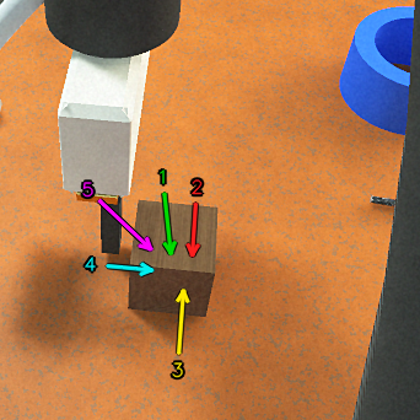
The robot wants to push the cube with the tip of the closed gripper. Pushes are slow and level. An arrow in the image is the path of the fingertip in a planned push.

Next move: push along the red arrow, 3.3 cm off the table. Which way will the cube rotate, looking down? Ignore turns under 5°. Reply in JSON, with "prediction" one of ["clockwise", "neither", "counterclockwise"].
{"prediction": "clockwise"}

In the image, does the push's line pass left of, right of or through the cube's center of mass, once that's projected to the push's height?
Right of it

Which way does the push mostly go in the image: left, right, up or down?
down
